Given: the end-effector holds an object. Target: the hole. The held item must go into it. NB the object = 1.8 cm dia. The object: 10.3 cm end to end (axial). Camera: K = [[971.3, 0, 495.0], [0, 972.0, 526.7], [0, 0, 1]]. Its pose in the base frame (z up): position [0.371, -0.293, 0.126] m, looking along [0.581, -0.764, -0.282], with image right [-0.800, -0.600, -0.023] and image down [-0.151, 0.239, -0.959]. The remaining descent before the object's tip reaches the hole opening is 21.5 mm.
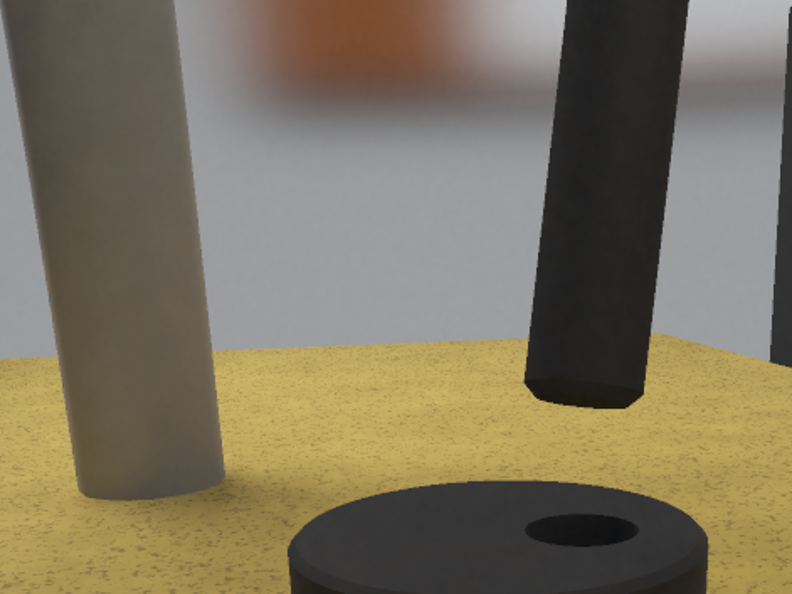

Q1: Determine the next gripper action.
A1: Tilt the object's top 6° to the left and 16° toward the viewer, pivoting on its lower end. Shift the object 0.5 cm away from the viewer. Then slide it straight in.
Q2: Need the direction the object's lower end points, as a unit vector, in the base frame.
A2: [-0.05, 0.29, -0.96]
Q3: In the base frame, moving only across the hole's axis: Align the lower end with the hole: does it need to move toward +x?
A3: Yes
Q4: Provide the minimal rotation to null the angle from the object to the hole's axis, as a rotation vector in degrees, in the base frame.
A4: [-17, -3, 0]
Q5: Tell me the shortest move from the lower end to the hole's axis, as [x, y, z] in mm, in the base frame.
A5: [2.9, -4.6, 0.0]
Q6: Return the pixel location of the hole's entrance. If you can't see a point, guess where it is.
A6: (581, 529)
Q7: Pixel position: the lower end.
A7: (581, 402)
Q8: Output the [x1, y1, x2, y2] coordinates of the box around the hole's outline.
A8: [524, 514, 638, 546]
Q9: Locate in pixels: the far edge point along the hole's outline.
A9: (581, 514)
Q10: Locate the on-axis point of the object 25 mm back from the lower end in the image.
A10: (600, 235)
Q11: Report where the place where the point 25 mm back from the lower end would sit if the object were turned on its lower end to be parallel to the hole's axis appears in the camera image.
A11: (582, 227)
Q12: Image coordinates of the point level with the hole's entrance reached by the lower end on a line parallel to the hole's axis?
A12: (581, 539)
